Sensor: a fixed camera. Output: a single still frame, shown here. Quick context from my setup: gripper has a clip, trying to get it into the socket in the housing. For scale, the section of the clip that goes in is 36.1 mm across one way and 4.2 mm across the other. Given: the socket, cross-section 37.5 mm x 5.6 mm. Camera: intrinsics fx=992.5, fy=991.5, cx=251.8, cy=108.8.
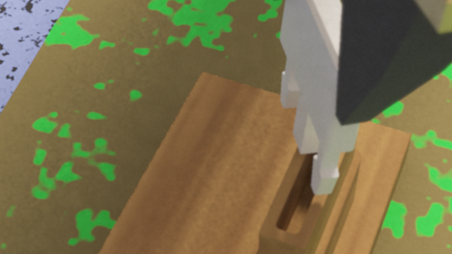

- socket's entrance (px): [312, 169]
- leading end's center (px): [304, 143]
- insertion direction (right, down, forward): [-0.03, 0.65, 0.76]
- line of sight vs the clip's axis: 46°
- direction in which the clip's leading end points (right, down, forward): [-0.10, 0.73, 0.67]
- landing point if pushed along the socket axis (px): [304, 148]
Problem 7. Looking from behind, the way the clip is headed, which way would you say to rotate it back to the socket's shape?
Clockwise.
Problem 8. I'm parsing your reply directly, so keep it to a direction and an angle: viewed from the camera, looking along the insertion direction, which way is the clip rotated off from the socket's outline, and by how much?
counterclockwise 33°
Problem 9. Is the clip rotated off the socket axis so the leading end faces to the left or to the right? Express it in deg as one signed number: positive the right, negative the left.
-3
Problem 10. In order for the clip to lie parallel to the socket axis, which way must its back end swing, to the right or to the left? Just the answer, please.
left
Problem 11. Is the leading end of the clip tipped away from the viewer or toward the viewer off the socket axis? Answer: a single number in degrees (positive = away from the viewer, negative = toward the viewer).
-7
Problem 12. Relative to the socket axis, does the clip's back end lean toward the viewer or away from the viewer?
away
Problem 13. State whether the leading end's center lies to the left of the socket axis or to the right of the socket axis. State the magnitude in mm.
2.5 mm left
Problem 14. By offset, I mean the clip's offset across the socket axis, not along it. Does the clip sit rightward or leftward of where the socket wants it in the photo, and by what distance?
Leftward, 2.5 mm
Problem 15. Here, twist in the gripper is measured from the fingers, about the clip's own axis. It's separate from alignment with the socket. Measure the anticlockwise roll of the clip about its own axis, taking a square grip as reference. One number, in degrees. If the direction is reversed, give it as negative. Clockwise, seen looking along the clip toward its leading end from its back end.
-5
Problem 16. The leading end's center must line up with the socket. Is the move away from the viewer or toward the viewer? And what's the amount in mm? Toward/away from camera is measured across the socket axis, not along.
5.8 mm toward
